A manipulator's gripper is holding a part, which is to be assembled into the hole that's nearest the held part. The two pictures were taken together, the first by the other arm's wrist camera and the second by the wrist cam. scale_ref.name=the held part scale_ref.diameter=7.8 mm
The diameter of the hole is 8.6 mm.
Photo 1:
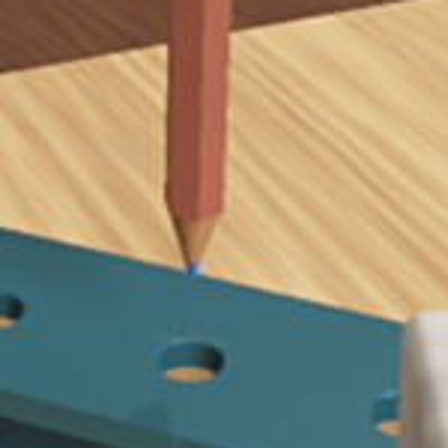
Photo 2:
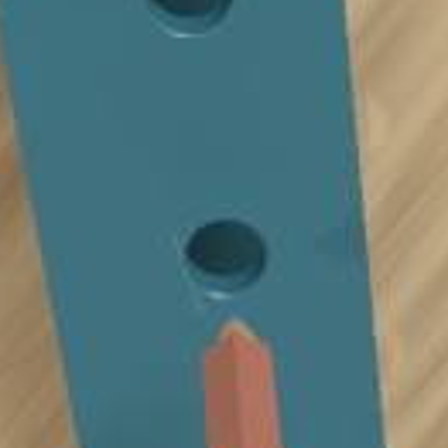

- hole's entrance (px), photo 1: [189, 359]
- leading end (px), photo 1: [192, 274]
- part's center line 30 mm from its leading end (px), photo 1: [198, 54]
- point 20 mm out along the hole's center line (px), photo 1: [192, 225]
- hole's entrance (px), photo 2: [226, 258]
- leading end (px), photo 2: [234, 318]
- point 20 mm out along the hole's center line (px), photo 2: [238, 354]
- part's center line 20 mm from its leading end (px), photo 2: [243, 422]
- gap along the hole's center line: 12.9 mm
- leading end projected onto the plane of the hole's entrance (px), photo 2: [226, 258]
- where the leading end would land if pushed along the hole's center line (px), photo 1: [190, 359]

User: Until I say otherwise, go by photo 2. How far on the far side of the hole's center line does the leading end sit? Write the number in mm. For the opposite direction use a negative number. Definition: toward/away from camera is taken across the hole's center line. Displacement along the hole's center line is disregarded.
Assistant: -0.1

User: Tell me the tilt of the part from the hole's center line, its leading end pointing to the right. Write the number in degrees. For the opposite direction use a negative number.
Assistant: +1
